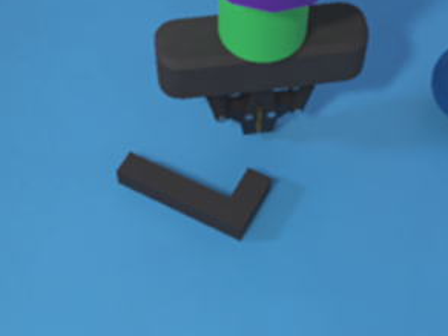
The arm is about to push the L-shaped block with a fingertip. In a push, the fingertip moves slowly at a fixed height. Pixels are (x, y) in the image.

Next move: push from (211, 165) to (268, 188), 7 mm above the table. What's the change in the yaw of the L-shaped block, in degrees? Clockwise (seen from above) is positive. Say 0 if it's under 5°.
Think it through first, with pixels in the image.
In the image, it goes mostly right.
The center of mass is at (199, 195).
The push's line passes above the center of mass.
Pushing right, above the center of mass, turns it clockwise.
Answer: 26
